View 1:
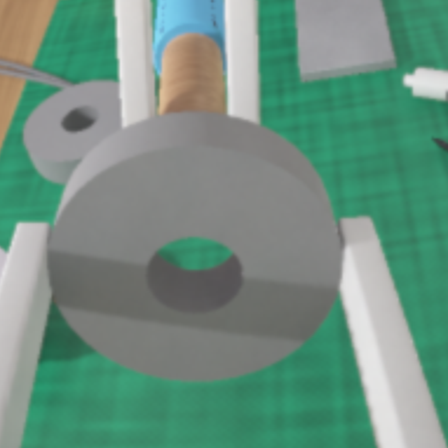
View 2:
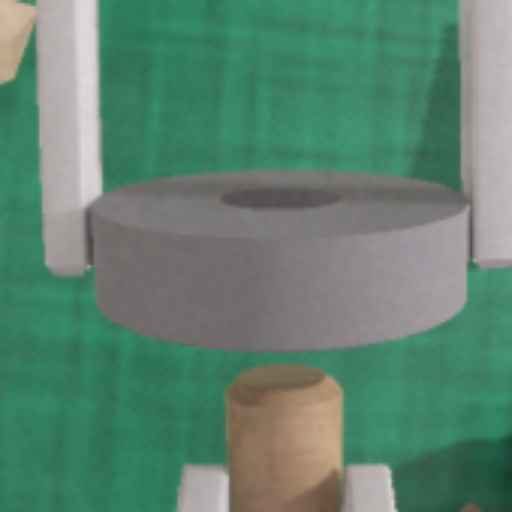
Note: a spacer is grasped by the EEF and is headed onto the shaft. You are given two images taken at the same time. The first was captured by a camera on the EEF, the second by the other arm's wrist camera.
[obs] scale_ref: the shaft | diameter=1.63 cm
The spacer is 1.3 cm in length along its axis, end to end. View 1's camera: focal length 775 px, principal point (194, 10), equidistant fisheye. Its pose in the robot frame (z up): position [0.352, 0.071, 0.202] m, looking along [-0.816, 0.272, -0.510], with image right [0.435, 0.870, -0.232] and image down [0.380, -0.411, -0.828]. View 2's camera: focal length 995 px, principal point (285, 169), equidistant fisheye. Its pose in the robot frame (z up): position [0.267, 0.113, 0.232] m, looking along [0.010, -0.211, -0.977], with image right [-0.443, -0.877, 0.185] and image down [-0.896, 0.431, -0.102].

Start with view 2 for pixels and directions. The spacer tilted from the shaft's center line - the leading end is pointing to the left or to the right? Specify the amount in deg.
1 degree left
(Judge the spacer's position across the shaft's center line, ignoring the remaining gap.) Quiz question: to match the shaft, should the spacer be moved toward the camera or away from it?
Toward it
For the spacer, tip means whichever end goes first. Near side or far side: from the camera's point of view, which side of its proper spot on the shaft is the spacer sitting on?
Far side
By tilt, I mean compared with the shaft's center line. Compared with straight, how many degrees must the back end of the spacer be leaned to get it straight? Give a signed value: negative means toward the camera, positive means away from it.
+3°
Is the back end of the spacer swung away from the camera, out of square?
No
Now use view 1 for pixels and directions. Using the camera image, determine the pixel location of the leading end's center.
(195, 234)
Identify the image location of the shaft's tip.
(194, 191)
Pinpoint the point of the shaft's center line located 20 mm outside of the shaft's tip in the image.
(195, 253)
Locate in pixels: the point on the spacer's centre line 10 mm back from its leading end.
(194, 265)
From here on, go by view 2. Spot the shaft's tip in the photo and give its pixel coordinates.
(282, 376)
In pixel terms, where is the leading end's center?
(281, 293)
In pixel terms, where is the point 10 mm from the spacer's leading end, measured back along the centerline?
(280, 222)
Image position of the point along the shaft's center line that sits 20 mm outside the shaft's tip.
(279, 235)
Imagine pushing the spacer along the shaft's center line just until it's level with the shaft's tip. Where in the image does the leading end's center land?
(283, 372)
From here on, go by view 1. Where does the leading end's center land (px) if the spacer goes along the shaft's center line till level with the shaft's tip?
(194, 199)
